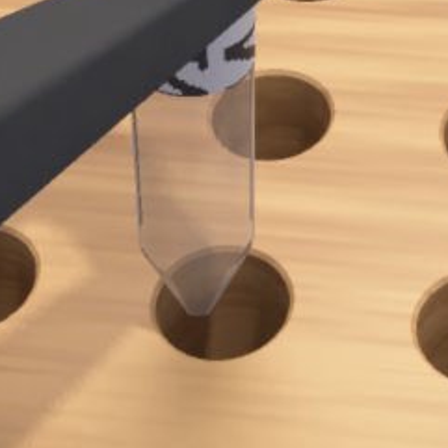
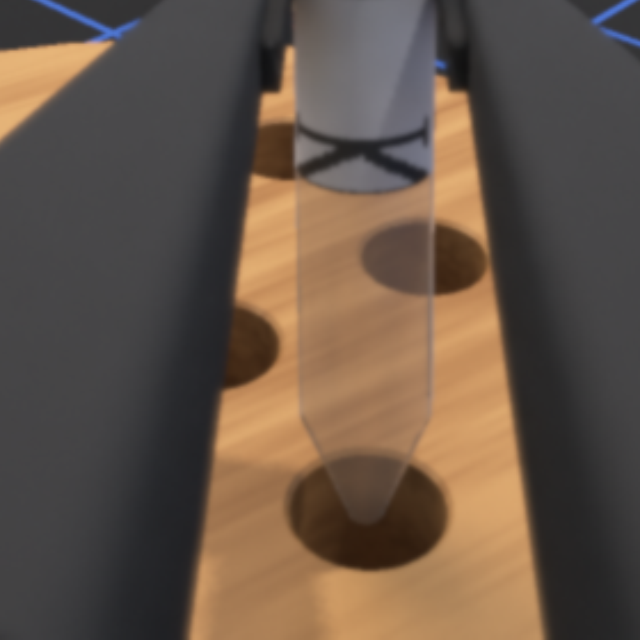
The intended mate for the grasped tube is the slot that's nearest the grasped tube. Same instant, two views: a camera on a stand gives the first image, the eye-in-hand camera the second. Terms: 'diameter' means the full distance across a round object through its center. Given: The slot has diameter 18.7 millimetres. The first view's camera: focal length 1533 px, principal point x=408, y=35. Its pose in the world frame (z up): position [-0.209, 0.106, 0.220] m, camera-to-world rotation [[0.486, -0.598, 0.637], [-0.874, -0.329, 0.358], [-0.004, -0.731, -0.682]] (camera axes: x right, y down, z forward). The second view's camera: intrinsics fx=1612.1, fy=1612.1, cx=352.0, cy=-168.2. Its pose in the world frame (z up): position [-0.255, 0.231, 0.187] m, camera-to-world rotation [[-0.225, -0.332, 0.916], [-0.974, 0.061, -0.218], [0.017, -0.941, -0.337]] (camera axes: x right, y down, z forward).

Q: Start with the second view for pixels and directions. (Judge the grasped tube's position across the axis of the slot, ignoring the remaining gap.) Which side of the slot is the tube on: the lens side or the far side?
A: the lens side
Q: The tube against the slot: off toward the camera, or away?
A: toward the camera
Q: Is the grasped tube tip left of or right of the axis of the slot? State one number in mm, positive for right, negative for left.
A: 0
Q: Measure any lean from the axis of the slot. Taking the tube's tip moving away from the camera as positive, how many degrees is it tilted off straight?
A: -6.9°
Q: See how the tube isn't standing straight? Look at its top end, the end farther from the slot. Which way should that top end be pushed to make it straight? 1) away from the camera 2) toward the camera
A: 2
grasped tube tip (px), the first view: x=198, y=306
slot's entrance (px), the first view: x=222, y=301
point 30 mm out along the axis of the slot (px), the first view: x=201, y=155
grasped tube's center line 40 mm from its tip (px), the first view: x=192, y=78
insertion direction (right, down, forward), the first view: [0.00, 0.73, 0.68]
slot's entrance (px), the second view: x=368, y=505
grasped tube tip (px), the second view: x=366, y=513
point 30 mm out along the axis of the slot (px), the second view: x=374, y=290
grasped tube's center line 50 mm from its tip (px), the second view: x=364, y=106
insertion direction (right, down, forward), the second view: [-0.02, 0.94, 0.34]
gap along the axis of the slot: 2 mm
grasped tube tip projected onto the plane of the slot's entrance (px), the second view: x=365, y=529
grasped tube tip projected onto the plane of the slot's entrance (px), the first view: x=200, y=316
